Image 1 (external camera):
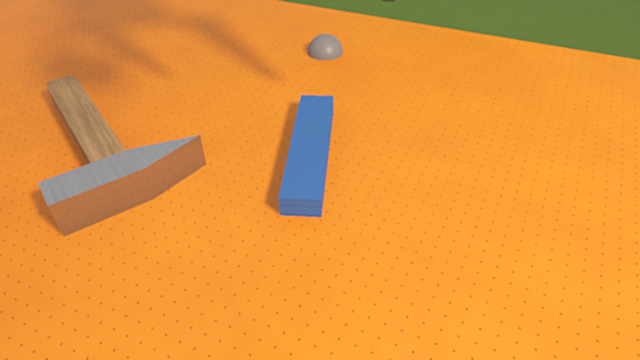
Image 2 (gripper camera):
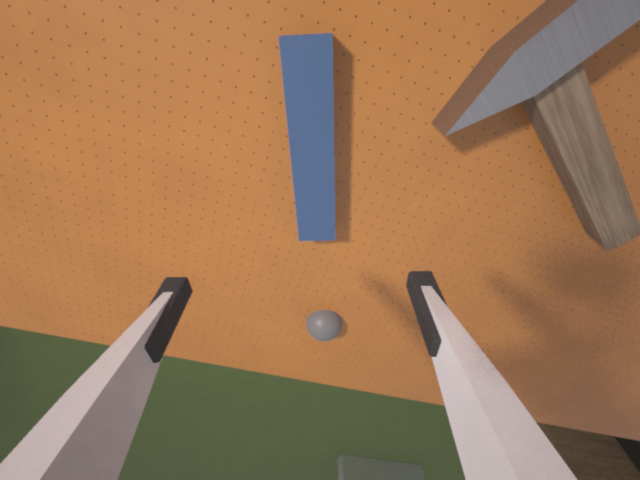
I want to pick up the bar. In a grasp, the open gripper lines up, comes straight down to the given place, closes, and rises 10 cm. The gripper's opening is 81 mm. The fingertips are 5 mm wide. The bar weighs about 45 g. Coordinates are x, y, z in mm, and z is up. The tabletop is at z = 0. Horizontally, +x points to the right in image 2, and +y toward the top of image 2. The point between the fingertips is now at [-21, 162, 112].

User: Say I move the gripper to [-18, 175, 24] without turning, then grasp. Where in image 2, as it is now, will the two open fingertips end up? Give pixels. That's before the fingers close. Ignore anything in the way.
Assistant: [242, 163] and [380, 159]

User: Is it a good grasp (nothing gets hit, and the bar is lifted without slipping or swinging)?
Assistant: No.
